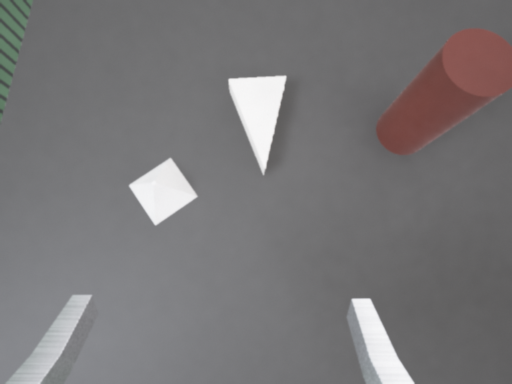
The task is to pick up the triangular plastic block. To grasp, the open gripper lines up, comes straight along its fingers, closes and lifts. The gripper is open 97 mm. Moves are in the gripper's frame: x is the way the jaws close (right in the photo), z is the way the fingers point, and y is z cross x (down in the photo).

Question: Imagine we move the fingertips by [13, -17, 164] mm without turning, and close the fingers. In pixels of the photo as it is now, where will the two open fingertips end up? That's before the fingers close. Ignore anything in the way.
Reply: [193, 116] and [317, 119]

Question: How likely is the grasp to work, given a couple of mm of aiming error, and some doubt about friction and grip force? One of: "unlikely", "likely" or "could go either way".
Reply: could go either way

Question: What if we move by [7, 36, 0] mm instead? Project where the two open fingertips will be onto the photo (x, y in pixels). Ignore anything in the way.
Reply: [130, 358] and [349, 360]
